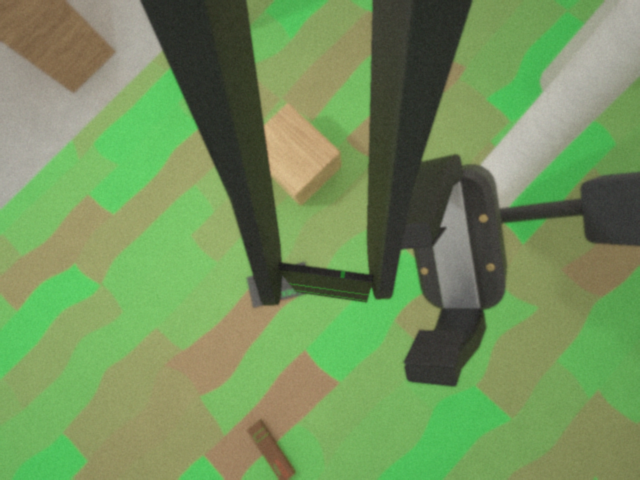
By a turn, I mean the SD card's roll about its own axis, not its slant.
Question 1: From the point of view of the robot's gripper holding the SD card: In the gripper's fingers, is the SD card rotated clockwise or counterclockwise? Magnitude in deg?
12° clockwise

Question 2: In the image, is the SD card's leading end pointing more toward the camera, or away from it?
Away
